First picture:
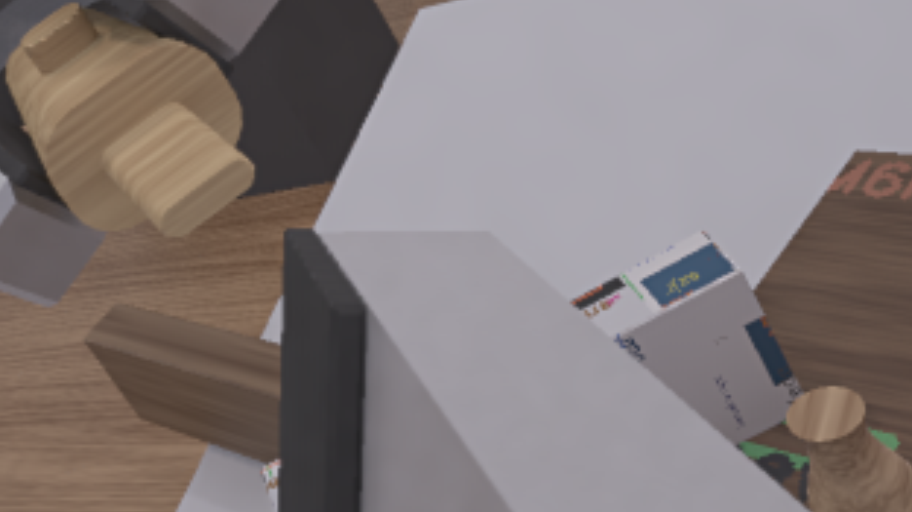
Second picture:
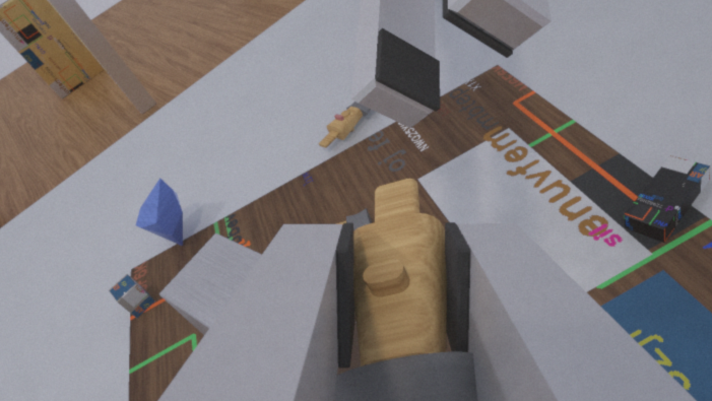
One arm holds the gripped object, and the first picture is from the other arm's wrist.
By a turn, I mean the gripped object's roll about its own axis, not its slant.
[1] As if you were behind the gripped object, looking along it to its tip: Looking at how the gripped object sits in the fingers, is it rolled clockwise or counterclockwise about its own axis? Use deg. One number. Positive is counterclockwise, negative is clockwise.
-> 19.5
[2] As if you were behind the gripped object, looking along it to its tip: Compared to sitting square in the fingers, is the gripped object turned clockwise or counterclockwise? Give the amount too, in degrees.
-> counterclockwise, 19.5°
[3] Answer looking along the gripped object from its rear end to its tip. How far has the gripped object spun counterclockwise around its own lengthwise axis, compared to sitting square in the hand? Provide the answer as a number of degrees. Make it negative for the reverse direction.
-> 19.5
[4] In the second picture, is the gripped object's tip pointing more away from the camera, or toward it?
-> away
